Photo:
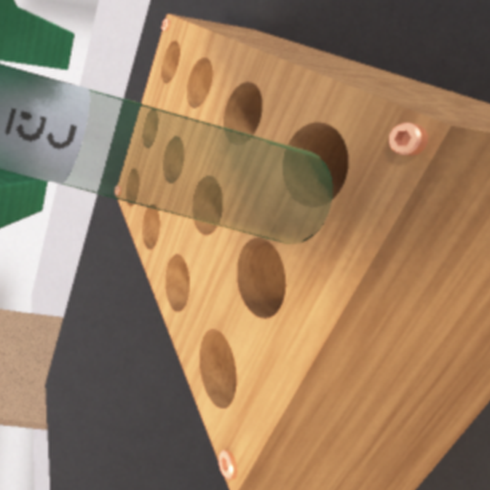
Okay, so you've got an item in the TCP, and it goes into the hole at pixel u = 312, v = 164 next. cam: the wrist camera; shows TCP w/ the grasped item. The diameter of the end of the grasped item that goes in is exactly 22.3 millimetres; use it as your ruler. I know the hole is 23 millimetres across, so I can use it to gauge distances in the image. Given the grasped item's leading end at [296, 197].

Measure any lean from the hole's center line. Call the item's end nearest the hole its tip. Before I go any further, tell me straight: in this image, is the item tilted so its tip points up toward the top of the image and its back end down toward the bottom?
No
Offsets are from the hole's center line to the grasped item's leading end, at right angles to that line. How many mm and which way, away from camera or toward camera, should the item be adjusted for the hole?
12.5 mm away from the camera.
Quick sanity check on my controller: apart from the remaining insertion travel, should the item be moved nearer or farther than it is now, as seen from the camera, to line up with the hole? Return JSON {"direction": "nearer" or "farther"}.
{"direction": "farther"}
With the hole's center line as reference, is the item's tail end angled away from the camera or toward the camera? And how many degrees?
toward, 1 deg
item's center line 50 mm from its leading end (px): [94, 141]
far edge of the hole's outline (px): [282, 161]
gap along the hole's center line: 13.0 mm
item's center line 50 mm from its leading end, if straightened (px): [88, 165]
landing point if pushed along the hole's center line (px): [348, 205]
